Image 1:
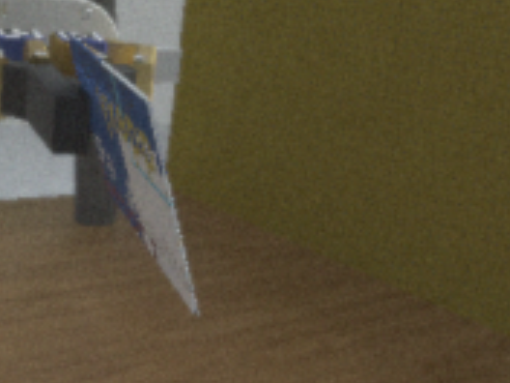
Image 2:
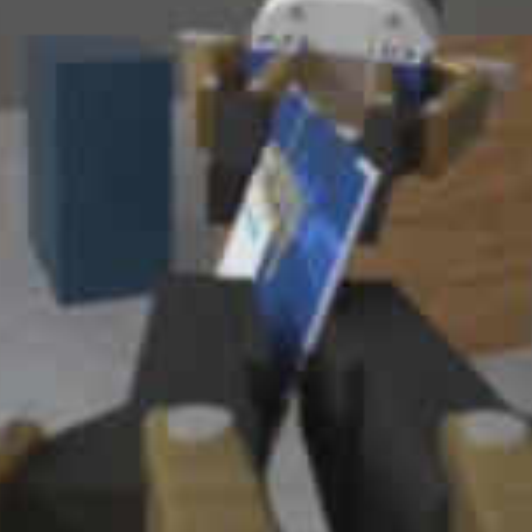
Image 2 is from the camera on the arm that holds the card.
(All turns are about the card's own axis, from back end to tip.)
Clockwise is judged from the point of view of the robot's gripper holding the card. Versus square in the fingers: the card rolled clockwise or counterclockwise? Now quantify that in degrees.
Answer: 18 degrees clockwise

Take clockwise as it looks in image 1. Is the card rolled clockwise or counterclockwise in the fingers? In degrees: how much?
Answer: 18 degrees counterclockwise
